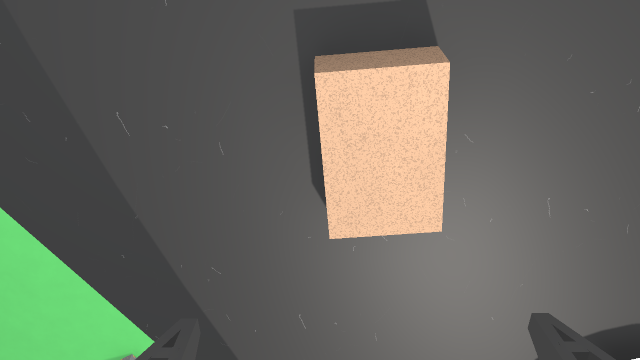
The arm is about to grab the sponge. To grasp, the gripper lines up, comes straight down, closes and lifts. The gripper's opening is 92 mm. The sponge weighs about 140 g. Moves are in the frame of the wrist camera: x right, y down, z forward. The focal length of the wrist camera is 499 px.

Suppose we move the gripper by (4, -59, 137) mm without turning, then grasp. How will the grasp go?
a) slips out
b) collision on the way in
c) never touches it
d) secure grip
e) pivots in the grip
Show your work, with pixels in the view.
Open fingertips: (265, 147) and (431, 144)
Their height above the table: 11 mm
Way in: a finger hits the sponge at (444, 162).
Answer: b
